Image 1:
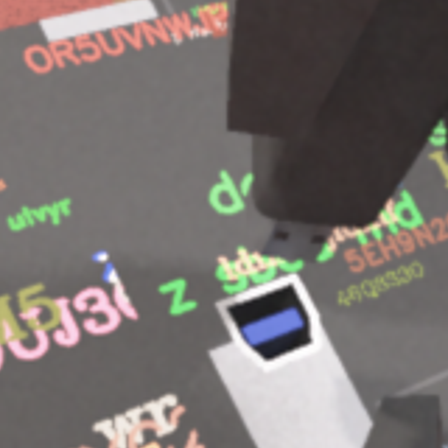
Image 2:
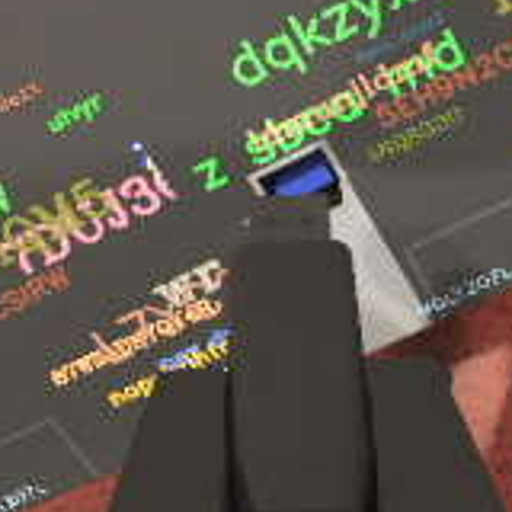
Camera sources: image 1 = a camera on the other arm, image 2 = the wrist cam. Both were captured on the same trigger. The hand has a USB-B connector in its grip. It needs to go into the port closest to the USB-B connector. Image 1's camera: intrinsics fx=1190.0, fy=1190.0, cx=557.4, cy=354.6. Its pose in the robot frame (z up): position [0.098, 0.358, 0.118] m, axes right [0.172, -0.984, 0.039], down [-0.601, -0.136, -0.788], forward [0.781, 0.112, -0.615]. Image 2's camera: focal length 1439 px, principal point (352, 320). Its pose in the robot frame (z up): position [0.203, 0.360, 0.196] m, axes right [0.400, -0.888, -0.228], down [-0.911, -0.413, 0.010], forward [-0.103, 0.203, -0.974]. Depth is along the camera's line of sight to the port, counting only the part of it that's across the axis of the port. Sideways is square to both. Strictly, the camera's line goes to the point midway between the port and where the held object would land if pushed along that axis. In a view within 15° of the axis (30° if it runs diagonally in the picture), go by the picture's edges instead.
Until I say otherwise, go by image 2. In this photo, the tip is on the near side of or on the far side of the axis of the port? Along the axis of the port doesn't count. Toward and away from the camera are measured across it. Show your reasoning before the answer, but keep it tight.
Image 2: tip at (289, 224), port at (304, 188)
Image 1: tip at (286, 228), port at (274, 324)
Let g be the gap along the axis, d the offset away from image 2's camera, and s the offset to the right in image 2
s ≈ -1.9 mm
In image 2 it looks 3.6 mm out along the axis: 0.48 g + 0.88 d + 0.01 s = 3.6
In image 1 it looks 9.0 mm out along the axis: 0.41 g - 0.8 d + 0.43 s = 9.0
Solving: g = 15.5 mm, d = -4.3 mm
Answer: Near side
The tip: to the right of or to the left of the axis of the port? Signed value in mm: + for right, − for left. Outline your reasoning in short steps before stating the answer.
Tip at (289, 224), port at (304, 188)
Gap along the axis ≈ 15.5 mm
Pushed straight in, it lands at (285, 155)
Its miss has a component of 16.6 px left
Scale that way ≈ 8.93 px/mm
Offset = 16.6 / 8.93 = 1.9 mm
Answer: -1.9
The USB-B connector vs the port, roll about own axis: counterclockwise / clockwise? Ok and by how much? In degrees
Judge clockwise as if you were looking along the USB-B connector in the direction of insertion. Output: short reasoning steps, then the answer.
Across its tip, its midline runs from (250, 226) to (328, 223)
Matched to the port, that would run from (255, 241) to (323, 208)
So it's rolled about 26° clockwise
Answer: Clockwise, 26°
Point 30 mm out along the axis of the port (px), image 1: (343, 205)
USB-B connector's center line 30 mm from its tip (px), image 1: (368, 68)
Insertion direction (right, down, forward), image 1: [-0.41, 0.33, 0.85]
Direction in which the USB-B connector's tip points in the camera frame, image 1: [-0.41, 0.33, 0.85]
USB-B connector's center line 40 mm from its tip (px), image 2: (301, 477)
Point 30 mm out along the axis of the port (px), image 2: (315, 339)
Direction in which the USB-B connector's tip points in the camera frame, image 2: [-0.06, -0.55, 0.83]
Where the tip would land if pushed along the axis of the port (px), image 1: (257, 286)
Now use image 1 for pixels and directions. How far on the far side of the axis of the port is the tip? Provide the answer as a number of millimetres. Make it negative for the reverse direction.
3.1
